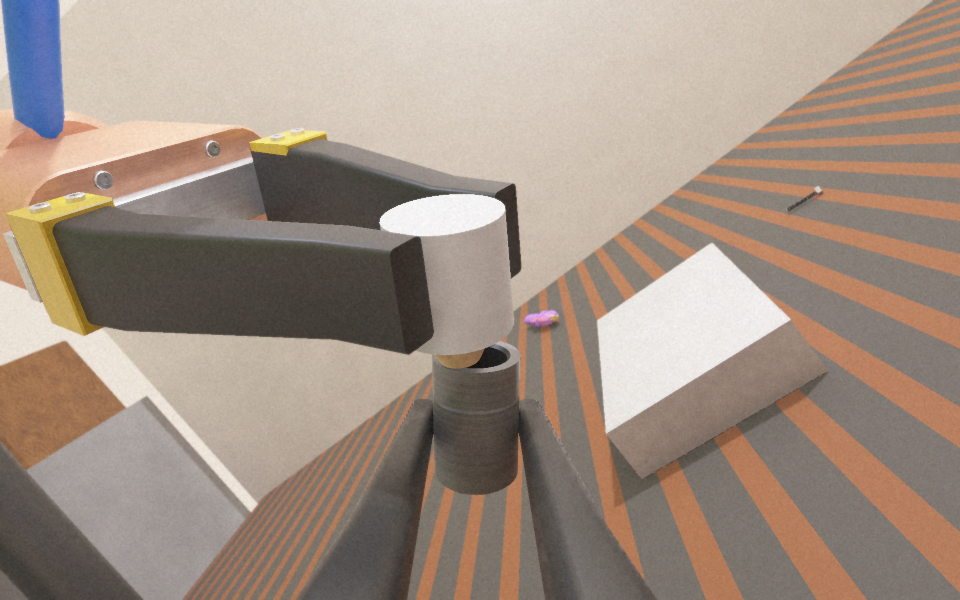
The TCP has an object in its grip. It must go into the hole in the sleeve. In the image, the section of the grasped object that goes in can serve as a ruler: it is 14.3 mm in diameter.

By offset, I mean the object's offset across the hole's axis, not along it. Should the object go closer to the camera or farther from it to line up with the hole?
Farther
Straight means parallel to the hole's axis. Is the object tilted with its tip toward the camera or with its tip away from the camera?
It's tilted 8° with its tip away from the camera.
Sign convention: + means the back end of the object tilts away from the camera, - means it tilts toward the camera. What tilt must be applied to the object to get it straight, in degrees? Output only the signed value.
+8
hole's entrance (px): (476, 354)
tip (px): (460, 357)
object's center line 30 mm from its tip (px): (444, 233)
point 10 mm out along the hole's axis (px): (476, 314)
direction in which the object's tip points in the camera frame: [0.09, 0.90, 0.43]
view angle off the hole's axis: 67°
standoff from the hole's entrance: 1.5 mm
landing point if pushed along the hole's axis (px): (460, 363)
